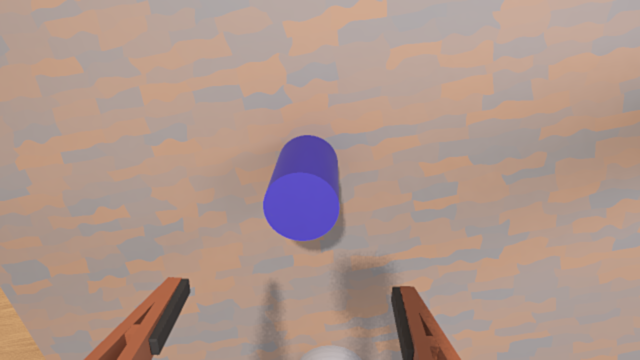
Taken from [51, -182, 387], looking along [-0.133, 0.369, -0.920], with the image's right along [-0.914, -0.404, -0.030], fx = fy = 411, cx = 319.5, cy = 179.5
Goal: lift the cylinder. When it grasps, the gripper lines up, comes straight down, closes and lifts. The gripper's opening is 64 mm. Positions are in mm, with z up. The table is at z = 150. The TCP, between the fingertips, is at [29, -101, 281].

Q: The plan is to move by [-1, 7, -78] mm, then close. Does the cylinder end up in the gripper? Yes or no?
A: Yes

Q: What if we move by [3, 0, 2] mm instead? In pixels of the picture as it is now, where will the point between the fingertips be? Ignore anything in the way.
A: [279, 289]

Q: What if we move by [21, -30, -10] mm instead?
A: [266, 172]
